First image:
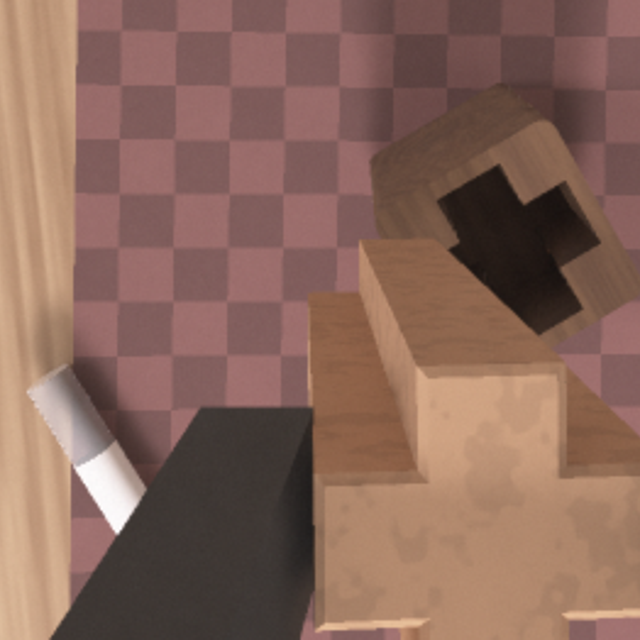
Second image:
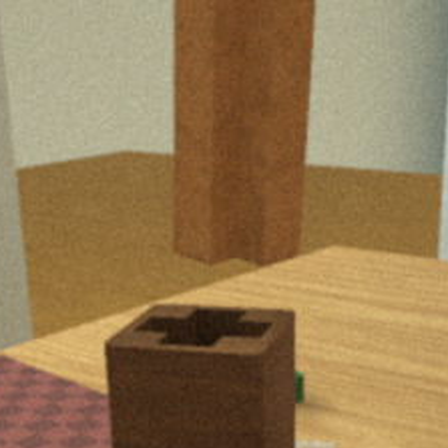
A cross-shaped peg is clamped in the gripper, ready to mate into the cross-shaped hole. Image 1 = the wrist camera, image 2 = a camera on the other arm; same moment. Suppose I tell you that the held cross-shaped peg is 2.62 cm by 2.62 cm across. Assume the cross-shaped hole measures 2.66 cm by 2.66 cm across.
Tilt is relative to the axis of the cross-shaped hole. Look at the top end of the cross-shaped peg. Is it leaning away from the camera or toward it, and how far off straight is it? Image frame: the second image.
Toward the camera, 5 degrees
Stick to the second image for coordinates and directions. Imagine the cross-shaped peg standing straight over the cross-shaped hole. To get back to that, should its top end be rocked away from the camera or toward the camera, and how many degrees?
Away from the camera, 5 degrees.
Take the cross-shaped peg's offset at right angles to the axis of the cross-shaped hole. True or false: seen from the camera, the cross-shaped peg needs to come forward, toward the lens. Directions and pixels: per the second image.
True
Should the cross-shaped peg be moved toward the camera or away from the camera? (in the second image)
toward the camera
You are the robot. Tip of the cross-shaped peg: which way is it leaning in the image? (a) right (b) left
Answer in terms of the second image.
b
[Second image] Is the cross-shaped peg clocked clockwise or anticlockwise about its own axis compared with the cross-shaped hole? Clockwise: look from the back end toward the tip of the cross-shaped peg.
Clockwise
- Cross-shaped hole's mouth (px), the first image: [510, 254]
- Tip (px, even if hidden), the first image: [397, 328]
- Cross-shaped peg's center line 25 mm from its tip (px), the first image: [408, 353]
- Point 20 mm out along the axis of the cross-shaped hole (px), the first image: [524, 281]
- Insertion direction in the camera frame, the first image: [-0.08, -0.02, 1.00]
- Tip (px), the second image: [236, 247]
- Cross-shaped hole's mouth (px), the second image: [203, 326]
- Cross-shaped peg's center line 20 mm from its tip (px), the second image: [239, 151]
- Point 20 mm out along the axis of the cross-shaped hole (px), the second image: [200, 226]
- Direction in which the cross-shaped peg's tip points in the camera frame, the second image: [-0.02, 0.87, 0.50]
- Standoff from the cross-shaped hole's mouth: 12 mm
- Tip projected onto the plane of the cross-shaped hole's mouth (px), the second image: [237, 302]
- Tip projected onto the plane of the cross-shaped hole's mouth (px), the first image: [394, 310]
